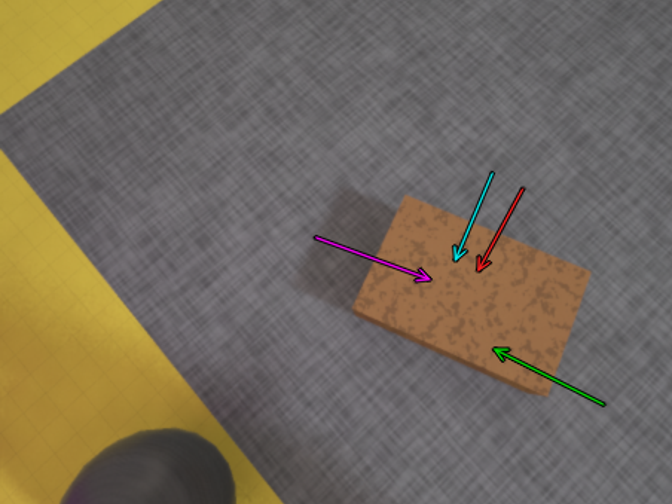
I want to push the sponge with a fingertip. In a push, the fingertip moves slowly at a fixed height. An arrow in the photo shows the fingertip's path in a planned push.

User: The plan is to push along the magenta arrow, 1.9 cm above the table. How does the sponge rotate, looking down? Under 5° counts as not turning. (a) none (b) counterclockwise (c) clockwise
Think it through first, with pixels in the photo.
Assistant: The push goes from (315, 237) to (429, 279).
In the photo, it goes mostly right.
The center of mass is at (466, 295).
The push's line passes through the center of mass.
Pushing right, through the center of mass, slides it with almost no turn.
Answer: a
